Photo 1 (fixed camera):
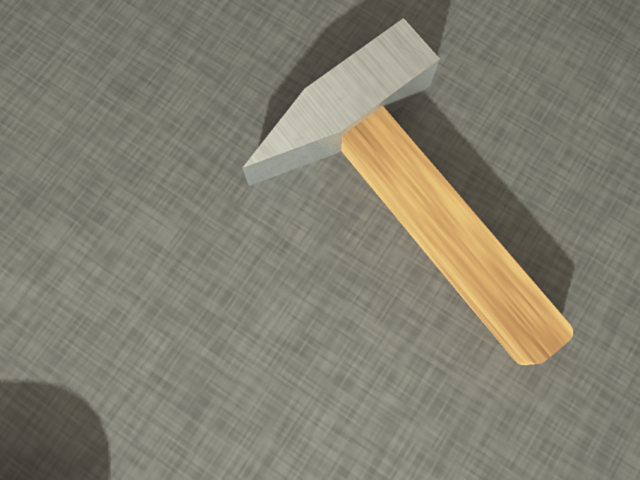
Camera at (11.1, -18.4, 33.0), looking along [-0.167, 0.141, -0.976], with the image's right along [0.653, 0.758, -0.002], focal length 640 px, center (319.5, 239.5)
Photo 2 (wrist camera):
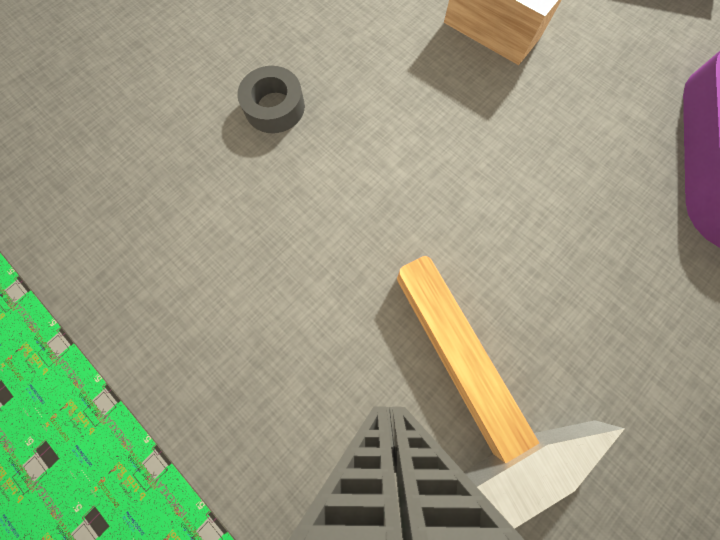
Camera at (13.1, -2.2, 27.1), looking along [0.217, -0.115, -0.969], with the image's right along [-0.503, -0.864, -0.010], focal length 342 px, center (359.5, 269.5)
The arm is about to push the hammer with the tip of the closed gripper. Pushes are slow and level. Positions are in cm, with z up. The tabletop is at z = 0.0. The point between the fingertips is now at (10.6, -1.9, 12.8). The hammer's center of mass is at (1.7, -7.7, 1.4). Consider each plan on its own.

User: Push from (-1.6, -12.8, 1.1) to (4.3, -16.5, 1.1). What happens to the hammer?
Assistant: It slides, and turns counterclockwise by about 20° (seen from above).

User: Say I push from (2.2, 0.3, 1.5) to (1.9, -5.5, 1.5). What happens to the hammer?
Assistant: It slides along with almost no turn.

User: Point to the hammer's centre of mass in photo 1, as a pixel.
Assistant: (358, 111)

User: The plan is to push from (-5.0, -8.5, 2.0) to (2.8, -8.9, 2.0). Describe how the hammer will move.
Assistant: It slides, and turns counterclockwise by about 25° (seen from above).

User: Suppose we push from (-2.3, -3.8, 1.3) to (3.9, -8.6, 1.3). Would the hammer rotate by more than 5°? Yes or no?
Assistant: Yes

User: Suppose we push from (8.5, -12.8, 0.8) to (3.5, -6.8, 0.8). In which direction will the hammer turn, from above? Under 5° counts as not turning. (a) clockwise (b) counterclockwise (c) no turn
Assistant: b

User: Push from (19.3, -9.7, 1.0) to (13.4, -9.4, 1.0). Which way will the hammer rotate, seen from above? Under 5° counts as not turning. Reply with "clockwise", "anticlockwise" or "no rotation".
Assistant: no rotation

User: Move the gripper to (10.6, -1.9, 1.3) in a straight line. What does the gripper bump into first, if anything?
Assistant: Nothing
